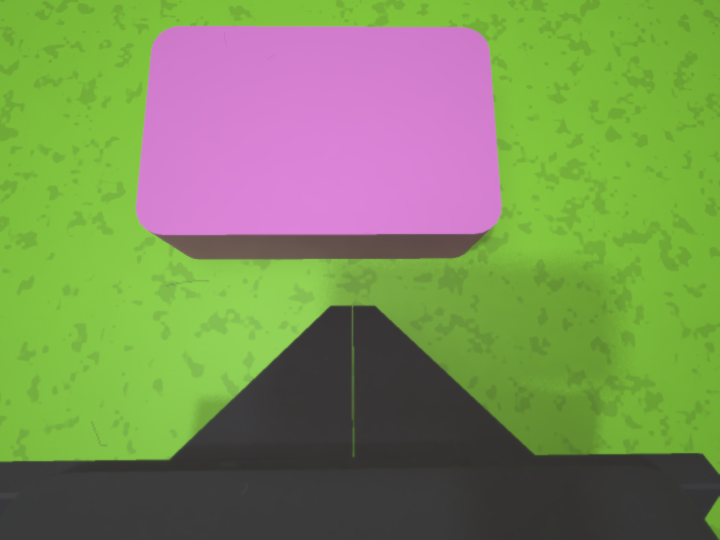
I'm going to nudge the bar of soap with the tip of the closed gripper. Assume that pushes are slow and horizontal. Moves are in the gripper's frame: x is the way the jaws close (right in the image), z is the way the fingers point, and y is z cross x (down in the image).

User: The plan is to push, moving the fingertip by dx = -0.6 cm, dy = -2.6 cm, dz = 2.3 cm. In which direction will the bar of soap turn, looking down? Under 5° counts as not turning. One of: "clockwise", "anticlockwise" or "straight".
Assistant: straight
